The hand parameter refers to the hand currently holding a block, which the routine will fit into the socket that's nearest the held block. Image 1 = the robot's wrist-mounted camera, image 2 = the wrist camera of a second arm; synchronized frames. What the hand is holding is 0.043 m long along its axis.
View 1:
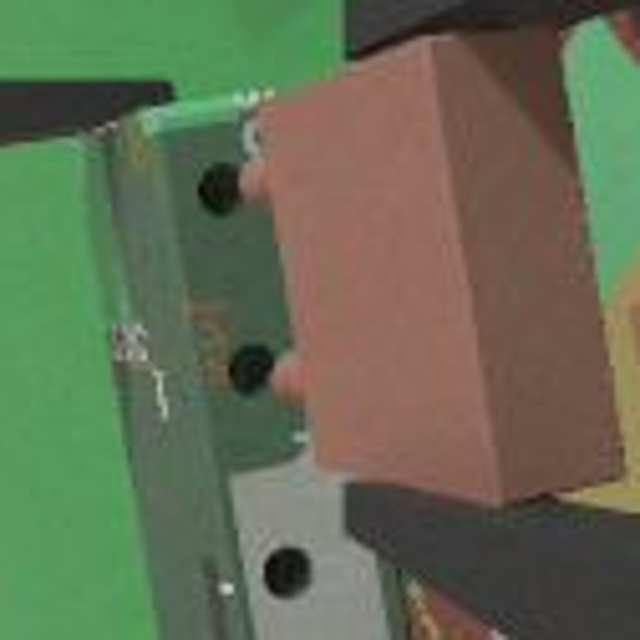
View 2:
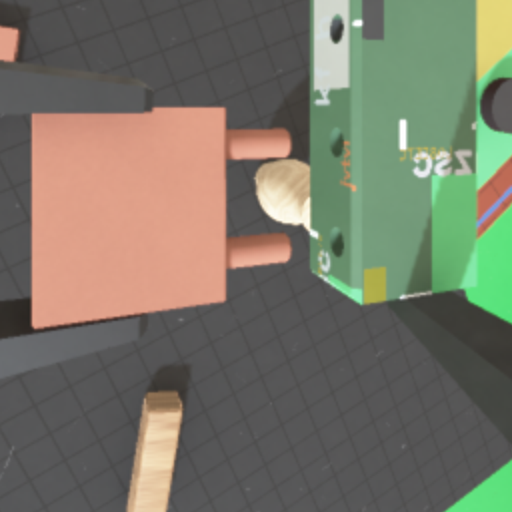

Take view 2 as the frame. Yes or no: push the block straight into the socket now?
Yes. It's lined up and straight, so guide it straight in.
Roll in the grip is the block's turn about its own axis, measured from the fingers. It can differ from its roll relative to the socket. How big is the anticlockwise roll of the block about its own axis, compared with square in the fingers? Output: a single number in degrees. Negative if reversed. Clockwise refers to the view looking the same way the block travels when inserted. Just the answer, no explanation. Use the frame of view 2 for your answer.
10
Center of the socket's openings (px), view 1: (239, 281)
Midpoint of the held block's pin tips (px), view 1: (278, 280)
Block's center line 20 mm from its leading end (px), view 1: (374, 273)
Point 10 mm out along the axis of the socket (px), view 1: (277, 278)
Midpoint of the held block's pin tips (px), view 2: (287, 194)
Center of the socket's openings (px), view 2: (336, 192)
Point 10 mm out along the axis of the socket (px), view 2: (288, 195)
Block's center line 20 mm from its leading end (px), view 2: (179, 201)
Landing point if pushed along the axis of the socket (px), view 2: (336, 191)
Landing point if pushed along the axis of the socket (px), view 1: (239, 282)
